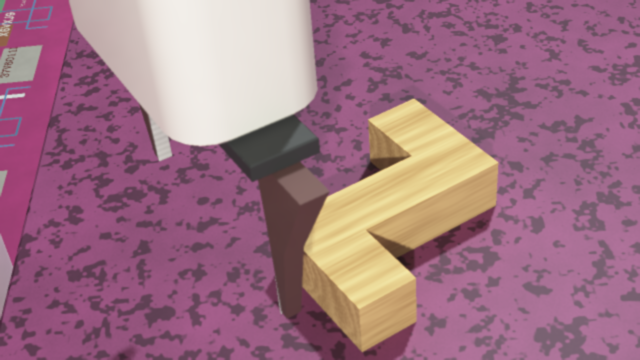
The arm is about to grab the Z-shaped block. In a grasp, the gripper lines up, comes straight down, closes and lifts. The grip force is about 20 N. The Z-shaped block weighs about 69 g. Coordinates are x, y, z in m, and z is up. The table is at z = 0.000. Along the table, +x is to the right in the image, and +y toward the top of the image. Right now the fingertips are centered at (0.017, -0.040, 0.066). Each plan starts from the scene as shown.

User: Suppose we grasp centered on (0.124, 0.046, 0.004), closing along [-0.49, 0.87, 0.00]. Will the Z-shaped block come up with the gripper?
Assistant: No

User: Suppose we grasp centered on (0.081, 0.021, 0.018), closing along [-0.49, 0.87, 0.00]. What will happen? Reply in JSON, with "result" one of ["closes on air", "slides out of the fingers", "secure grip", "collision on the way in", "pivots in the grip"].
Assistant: {"result": "secure grip"}

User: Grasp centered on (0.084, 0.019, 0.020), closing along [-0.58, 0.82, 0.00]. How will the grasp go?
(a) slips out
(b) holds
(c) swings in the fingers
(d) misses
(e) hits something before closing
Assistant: b

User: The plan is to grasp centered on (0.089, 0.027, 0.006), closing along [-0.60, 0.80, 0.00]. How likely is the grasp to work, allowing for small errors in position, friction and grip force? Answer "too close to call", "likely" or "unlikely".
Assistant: likely

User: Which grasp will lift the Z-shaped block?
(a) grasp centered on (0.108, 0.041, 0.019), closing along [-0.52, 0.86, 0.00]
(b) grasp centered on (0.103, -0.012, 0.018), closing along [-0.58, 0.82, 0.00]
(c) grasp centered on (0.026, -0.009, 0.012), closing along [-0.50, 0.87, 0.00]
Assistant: (a)

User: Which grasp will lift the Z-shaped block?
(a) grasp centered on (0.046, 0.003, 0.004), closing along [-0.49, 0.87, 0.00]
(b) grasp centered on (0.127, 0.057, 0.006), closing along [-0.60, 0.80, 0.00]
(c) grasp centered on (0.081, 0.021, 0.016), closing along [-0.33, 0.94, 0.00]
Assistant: (c)

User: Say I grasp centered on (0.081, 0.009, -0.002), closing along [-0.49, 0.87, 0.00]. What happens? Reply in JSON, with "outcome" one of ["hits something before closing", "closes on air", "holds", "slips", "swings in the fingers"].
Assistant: {"outcome": "hits something before closing"}
